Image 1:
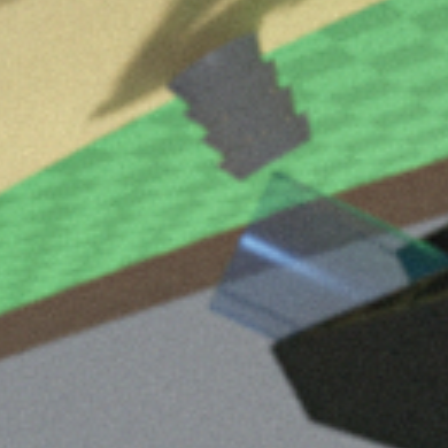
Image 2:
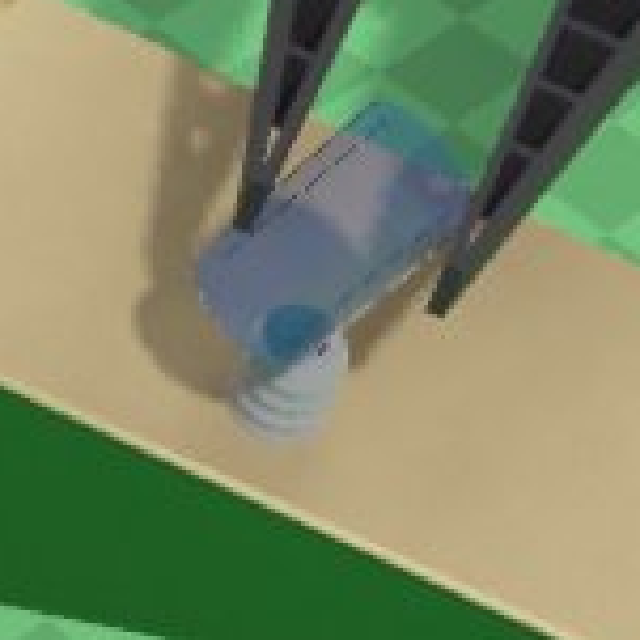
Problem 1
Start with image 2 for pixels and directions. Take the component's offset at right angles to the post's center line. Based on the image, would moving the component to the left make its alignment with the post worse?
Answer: Yes
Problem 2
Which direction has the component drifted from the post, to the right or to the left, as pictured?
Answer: It has drifted to the left.
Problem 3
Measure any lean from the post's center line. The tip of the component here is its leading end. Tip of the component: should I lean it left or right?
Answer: Right.
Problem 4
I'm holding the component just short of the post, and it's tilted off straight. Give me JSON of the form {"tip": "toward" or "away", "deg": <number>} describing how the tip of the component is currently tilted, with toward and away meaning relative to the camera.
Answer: {"tip": "toward", "deg": 21}
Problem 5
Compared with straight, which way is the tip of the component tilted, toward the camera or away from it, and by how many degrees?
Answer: Toward the camera, 21°
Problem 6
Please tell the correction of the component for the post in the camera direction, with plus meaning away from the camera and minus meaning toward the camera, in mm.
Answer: +4.2 mm
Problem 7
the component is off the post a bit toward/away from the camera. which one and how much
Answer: toward, 4.2 mm
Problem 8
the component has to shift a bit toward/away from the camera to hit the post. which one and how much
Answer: away, 4.2 mm
